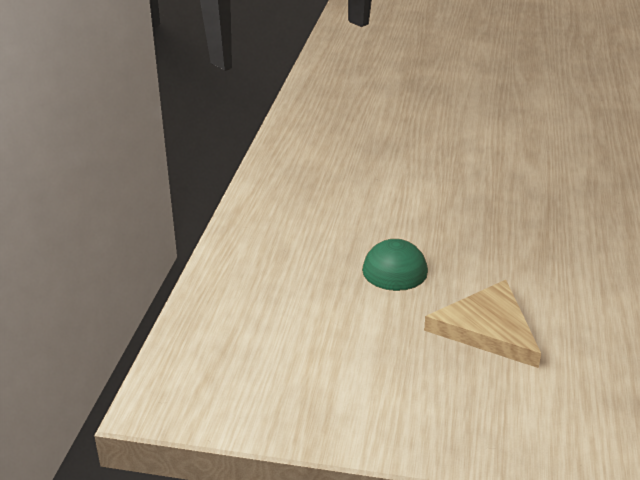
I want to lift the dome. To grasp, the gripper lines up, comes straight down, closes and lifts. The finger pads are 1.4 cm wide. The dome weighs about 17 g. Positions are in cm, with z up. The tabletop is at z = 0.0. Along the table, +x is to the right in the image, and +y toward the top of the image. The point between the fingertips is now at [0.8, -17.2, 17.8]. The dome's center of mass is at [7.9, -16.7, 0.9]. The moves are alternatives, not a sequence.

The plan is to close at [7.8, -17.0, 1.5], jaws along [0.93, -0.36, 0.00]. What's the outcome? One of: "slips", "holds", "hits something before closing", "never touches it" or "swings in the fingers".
slips

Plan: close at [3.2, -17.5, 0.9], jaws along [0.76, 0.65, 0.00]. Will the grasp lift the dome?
No
